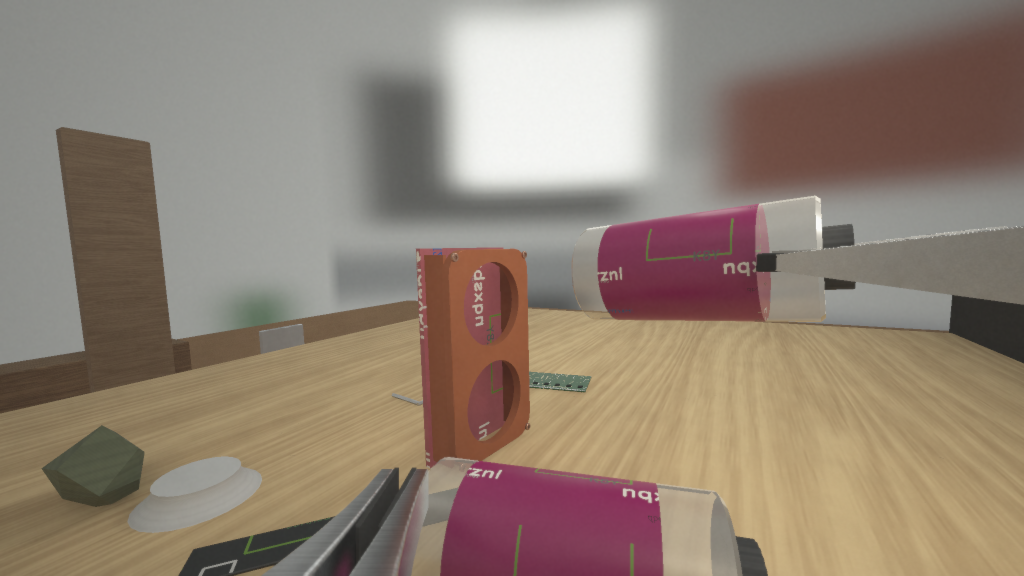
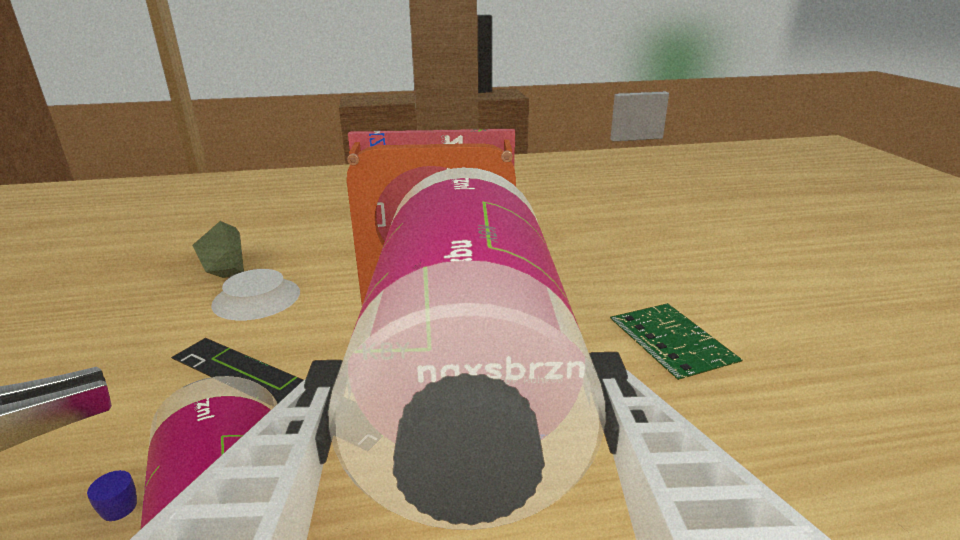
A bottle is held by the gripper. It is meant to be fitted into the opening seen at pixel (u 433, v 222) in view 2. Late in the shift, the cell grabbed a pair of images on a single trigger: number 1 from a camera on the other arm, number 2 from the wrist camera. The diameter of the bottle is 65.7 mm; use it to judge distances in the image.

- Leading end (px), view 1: [592, 274]
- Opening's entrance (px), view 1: [493, 304]
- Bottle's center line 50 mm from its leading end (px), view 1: [663, 269]
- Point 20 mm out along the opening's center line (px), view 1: [513, 305]
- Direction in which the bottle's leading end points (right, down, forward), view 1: [-0.79, 0.04, 0.61]
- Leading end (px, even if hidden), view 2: [465, 239]
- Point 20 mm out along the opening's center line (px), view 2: [431, 236]
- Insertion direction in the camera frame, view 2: [-0.04, -0.46, 0.89]
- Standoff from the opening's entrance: 79.2 mm
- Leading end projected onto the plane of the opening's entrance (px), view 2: [463, 181]
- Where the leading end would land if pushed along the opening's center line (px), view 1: [506, 272]
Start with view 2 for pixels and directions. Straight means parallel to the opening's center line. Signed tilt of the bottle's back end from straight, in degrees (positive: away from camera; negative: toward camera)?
-5°
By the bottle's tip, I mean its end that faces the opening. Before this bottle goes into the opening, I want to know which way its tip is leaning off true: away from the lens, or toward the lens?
Away from the lens
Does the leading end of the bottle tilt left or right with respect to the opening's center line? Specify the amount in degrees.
Right, 1°
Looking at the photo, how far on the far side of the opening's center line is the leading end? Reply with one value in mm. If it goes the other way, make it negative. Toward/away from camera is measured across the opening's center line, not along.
-26.0
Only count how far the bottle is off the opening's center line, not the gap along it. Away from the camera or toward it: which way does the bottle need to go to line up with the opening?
away
